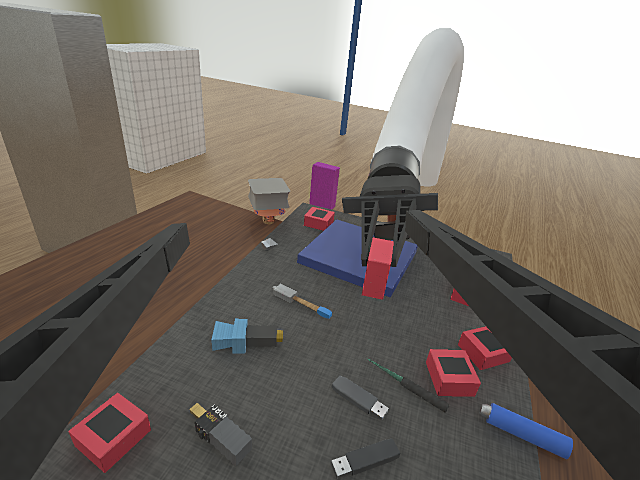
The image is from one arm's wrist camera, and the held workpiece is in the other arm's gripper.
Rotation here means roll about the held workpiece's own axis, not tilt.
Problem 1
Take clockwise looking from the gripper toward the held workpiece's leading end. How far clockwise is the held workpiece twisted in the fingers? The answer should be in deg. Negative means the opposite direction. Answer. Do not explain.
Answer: -14
